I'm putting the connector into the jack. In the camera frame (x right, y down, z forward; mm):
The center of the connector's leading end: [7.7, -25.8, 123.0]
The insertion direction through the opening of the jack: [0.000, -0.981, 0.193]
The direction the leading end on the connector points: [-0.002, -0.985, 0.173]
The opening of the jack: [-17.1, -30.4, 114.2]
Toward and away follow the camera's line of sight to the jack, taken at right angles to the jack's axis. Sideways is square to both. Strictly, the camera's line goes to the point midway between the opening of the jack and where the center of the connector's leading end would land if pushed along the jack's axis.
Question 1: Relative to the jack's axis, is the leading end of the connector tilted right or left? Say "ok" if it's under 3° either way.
ok

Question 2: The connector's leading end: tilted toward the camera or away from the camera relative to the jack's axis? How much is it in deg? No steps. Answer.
Toward, 1°

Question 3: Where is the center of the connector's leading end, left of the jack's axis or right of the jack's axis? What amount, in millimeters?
Right, 25.1 mm

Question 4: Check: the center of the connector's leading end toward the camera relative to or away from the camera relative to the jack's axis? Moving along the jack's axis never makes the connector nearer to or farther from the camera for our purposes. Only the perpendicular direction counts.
Away
